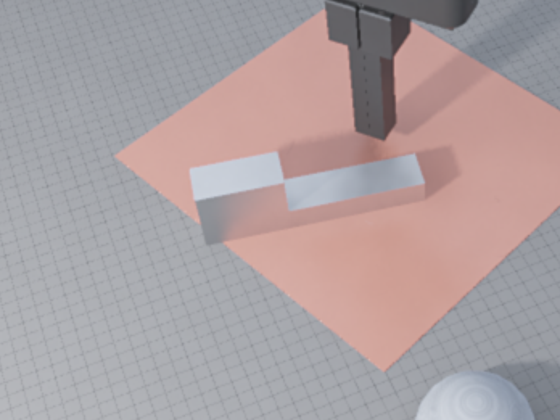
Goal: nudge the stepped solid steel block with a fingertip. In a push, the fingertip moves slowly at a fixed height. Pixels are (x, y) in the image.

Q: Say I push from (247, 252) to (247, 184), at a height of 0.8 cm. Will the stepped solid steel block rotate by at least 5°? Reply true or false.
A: true
